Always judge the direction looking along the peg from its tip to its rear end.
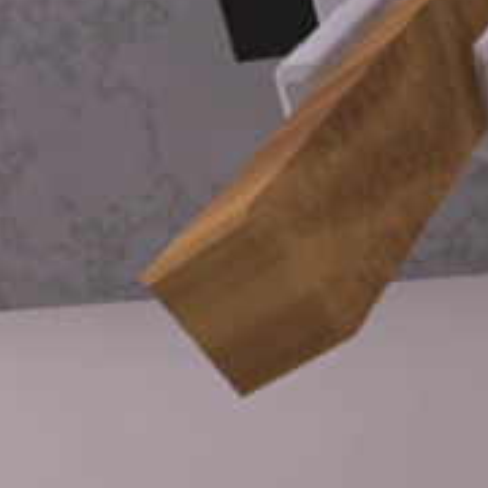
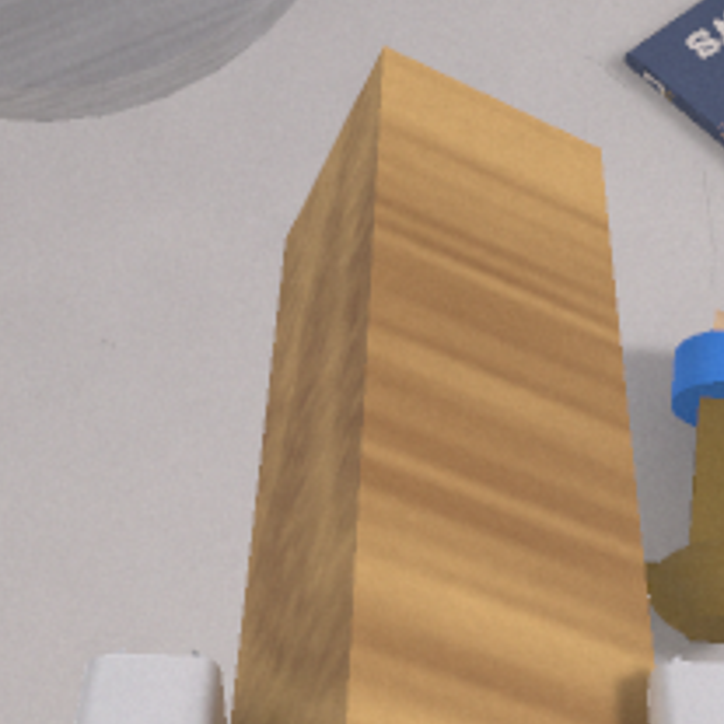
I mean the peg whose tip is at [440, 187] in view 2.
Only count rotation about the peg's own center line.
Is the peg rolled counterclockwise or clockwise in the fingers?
Counterclockwise
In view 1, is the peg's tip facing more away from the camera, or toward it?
Toward
